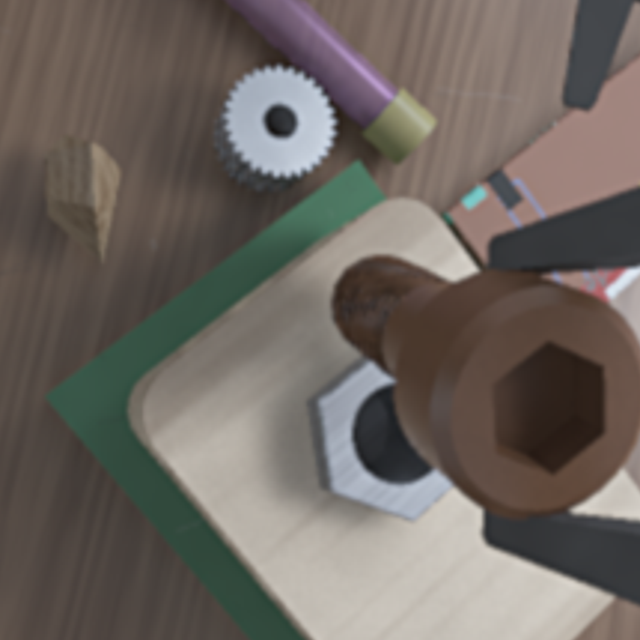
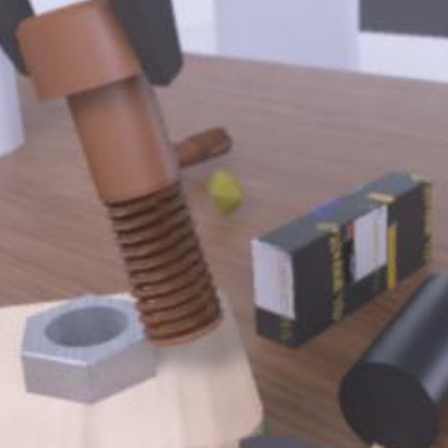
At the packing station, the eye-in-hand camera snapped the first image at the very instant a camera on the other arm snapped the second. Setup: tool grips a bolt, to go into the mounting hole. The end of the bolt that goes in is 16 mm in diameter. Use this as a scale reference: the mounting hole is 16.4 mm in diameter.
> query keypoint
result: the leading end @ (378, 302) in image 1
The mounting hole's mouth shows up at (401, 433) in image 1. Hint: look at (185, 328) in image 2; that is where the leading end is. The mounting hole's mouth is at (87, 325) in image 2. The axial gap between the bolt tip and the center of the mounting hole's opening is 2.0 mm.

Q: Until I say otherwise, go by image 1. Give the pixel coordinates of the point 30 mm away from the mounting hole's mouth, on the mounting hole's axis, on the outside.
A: (470, 441)

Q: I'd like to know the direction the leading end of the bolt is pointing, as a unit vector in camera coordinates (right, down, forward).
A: [-0.33, -0.21, 0.92]

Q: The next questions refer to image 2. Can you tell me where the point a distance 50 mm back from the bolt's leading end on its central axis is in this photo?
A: (102, 69)

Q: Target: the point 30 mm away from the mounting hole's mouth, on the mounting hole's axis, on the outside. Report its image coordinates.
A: (68, 180)

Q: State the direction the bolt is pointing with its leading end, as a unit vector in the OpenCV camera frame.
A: [0.29, 0.94, 0.18]

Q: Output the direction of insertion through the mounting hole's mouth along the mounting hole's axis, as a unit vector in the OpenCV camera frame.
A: [0.07, 0.95, 0.31]

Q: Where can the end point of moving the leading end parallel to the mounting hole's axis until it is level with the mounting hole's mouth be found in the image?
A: (186, 337)

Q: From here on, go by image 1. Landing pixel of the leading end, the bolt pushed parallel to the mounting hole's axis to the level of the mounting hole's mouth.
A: (374, 303)

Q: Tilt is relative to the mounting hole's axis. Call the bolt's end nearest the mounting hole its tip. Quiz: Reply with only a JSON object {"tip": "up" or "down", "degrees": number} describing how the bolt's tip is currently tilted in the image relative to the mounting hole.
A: {"tip": "up", "degrees": 14.7}

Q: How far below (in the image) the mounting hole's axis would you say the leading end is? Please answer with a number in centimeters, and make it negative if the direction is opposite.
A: -2.07

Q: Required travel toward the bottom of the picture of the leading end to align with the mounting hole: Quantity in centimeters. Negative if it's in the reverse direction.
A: 2.07

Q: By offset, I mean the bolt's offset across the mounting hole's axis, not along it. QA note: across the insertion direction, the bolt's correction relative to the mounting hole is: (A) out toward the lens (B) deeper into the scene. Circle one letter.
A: B
